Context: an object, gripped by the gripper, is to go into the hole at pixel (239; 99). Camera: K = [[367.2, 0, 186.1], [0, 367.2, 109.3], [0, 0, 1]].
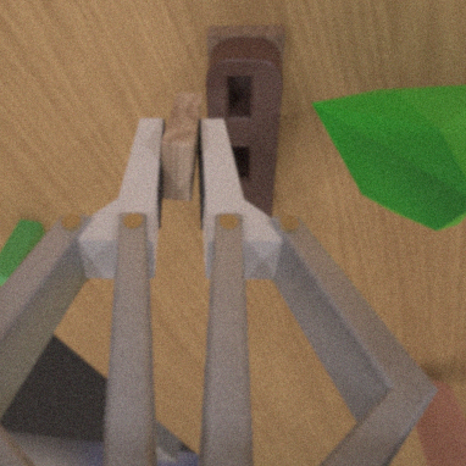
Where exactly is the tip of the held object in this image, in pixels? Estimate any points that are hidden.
[188, 116]
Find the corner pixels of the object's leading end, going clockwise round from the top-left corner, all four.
[179, 93], [199, 95], [197, 138], [178, 136]
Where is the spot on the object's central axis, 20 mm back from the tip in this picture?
[183, 139]
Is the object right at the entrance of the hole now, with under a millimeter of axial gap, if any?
No
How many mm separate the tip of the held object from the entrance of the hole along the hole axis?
16.4 mm
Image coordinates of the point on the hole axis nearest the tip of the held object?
[237, 122]
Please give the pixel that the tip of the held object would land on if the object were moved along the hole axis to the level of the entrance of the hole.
[194, 94]
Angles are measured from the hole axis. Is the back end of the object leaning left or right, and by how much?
Right, 2°
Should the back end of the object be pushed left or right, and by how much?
Left, 2°
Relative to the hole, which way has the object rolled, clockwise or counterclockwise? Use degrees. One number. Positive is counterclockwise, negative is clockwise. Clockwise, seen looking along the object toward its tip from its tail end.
-5
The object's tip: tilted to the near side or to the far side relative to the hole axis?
Far side
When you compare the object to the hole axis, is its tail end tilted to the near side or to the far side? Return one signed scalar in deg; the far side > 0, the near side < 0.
-14
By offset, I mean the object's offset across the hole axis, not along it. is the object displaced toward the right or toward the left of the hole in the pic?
toward the left
